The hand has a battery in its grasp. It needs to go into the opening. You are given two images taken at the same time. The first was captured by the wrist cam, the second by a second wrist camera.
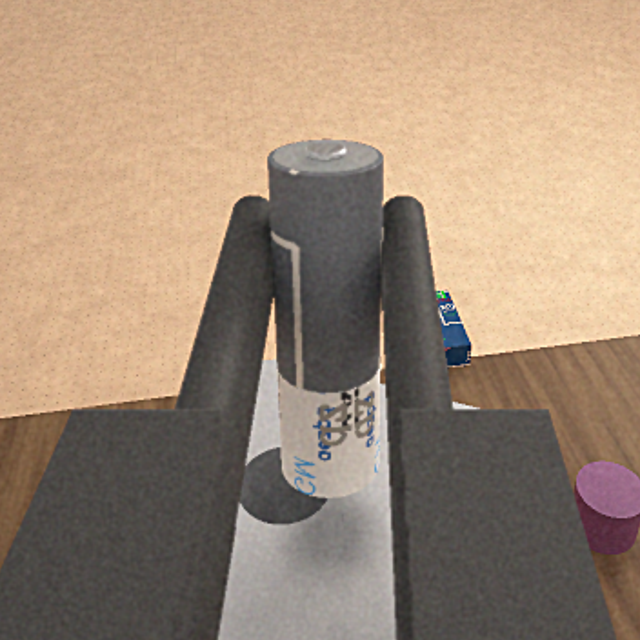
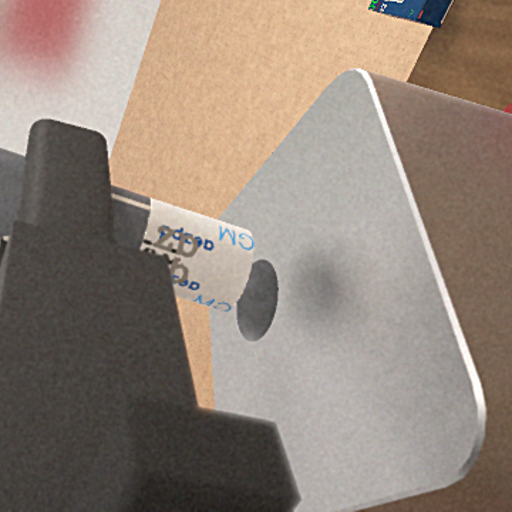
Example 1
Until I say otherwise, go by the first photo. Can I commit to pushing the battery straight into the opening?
No. Swing the battery's back end 8 deg to the near side, pivoting on its leading end. Shift the battery 10.3 mm left and 5.6 mm to the far side. Then slide it straight in.
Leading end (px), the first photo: (330, 463)
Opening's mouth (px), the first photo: (284, 483)
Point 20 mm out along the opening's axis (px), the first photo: (280, 421)
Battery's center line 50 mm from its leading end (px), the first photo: (327, 255)
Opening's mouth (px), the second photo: (256, 299)
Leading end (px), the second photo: (235, 271)
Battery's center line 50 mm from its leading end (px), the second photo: (43, 207)
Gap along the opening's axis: 11.9 mm
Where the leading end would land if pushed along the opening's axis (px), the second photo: (279, 281)
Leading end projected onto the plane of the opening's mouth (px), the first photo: (331, 500)
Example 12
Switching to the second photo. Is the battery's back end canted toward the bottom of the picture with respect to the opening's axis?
No
